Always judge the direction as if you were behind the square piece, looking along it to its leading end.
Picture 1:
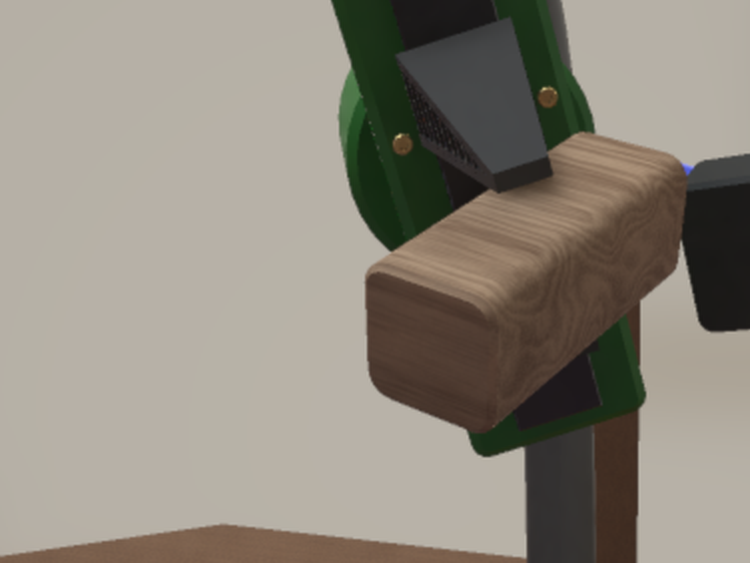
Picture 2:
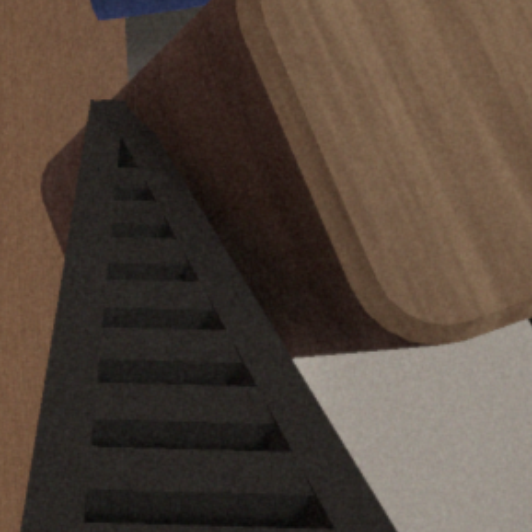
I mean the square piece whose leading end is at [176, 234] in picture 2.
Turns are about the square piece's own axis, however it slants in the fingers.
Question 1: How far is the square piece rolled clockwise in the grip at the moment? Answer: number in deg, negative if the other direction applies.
-20
